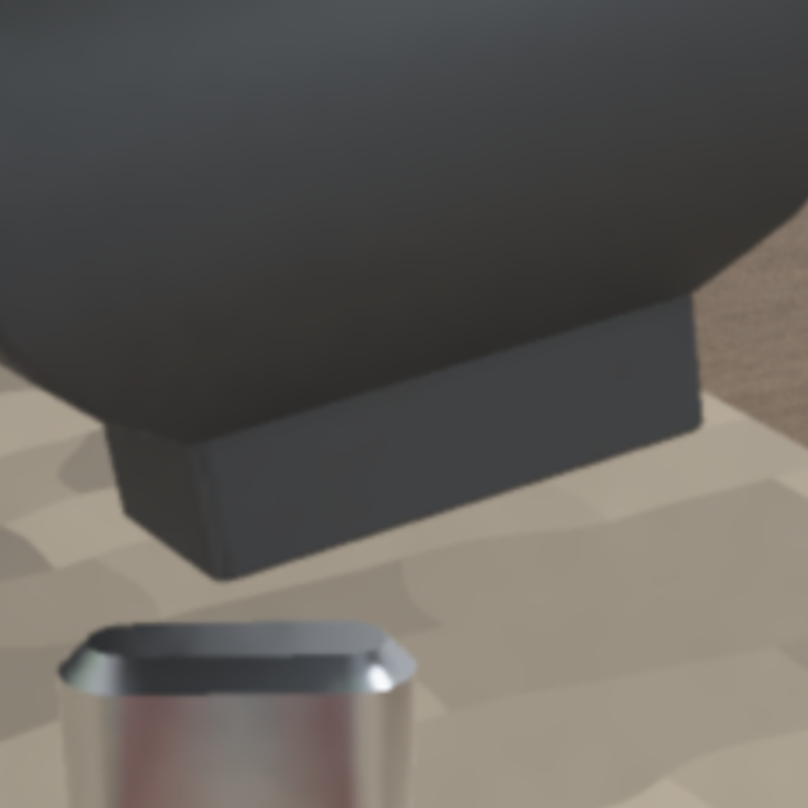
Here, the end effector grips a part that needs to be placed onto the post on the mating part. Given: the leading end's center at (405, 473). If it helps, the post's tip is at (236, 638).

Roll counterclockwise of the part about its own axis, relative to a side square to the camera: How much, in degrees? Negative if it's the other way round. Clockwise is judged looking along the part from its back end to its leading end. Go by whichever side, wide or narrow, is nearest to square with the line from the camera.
+23
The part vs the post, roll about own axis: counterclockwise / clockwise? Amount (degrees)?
Counterclockwise, 21°
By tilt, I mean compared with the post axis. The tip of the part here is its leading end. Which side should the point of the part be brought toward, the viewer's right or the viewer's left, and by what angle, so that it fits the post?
The viewer's left, 10°
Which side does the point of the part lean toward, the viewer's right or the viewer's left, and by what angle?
The viewer's right, 10°
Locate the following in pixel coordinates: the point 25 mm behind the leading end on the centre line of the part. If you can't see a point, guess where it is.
(340, 71)
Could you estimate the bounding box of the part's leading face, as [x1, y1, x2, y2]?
[118, 377, 713, 588]
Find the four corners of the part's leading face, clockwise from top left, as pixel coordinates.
(118, 514), (559, 377), (713, 427), (217, 588)
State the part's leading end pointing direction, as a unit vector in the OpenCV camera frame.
[0.20, 0.87, 0.45]
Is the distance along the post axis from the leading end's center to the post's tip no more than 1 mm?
No
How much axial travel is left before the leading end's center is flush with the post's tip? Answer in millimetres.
11.6 mm
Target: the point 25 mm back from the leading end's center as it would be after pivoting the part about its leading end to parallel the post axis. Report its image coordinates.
(415, 62)
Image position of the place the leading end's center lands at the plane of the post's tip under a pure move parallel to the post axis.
(400, 639)
